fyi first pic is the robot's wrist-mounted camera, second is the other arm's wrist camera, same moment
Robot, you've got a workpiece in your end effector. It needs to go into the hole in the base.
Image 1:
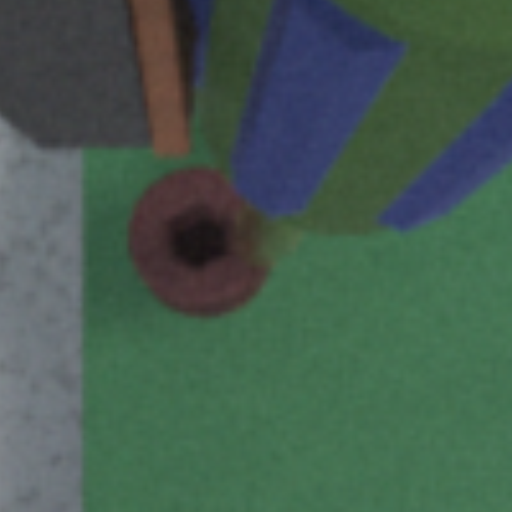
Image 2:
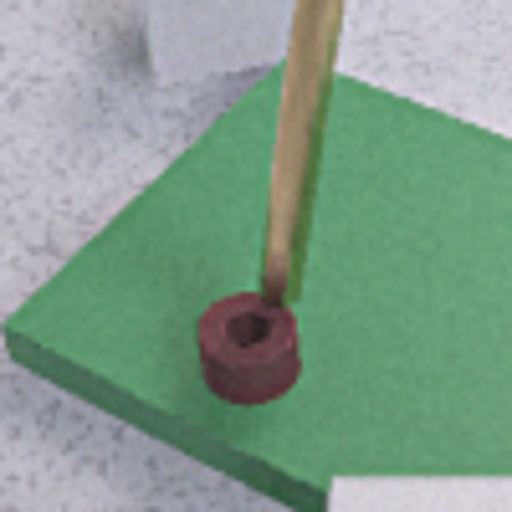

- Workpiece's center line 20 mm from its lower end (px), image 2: (295, 173)
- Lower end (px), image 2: (278, 295)
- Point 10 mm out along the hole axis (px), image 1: (184, 207)
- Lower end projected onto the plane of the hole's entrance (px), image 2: (278, 298)

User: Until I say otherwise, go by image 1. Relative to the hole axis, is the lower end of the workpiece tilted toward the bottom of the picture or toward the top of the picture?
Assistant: Up

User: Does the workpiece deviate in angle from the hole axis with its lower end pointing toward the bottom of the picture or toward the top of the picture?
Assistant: Up
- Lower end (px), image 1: (262, 238)
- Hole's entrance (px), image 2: (246, 326)

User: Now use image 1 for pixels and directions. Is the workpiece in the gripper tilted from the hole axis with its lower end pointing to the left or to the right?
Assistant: Left

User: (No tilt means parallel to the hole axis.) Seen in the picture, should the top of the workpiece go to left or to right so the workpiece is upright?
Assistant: left
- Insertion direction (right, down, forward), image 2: [-0.01, 0.73, 0.68]
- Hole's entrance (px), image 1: (196, 233)
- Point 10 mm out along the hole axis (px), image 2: (239, 269)
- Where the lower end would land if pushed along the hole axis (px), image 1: (263, 240)
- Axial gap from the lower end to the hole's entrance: 0.5 mm

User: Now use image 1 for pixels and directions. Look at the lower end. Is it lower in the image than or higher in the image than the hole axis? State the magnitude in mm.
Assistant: 0.6 mm lower

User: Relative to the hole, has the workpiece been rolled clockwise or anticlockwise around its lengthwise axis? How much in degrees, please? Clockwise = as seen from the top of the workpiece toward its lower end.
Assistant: 15° anticlockwise

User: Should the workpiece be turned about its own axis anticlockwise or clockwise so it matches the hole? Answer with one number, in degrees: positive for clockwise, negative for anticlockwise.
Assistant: +15
